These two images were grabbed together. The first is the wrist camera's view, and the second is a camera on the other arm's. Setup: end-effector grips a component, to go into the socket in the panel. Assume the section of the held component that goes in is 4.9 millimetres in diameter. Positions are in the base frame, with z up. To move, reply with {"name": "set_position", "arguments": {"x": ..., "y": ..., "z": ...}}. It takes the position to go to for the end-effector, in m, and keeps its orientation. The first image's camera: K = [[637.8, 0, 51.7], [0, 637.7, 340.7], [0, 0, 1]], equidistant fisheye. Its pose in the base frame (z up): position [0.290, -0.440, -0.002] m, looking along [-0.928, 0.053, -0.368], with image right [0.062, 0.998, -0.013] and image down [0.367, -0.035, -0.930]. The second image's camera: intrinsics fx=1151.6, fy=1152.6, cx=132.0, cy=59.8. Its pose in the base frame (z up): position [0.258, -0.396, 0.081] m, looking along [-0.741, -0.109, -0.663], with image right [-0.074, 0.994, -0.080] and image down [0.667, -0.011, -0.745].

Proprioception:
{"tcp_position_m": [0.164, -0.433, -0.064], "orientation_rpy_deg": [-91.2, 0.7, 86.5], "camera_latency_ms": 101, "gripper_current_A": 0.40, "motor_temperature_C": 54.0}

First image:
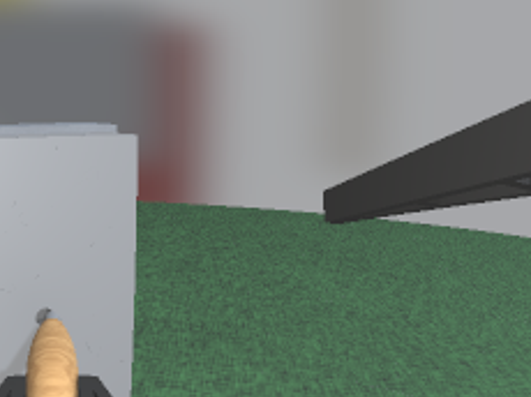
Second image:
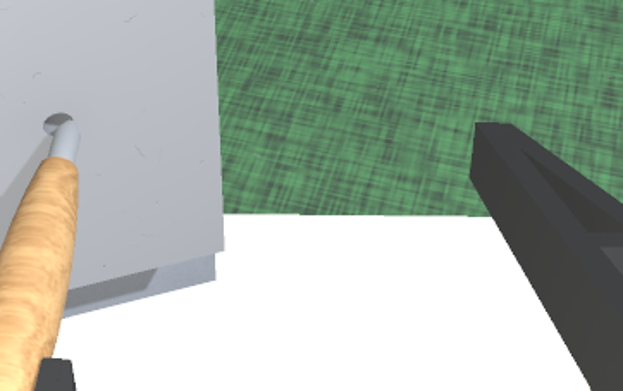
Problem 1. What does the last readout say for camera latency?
101 ms
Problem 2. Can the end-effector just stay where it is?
{"name": "set_position", "arguments": {"x": 0.164, "y": -0.433, "z": -0.064}}
